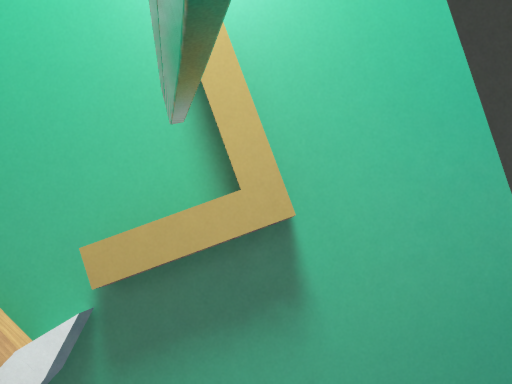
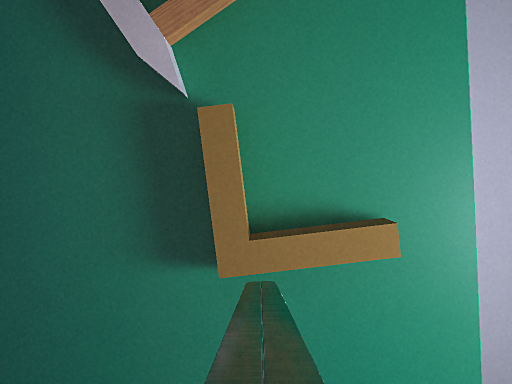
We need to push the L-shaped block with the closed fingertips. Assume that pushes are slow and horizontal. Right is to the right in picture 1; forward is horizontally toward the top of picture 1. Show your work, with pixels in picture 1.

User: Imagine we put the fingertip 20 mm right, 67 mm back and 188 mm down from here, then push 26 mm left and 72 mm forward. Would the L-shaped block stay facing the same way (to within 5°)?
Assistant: Center of mass: (210, 172)
Path: (248, 278) to (213, 179)
The line of the push goes through the center of mass.
That leaves almost no lever to turn it.
Answer: Yes.
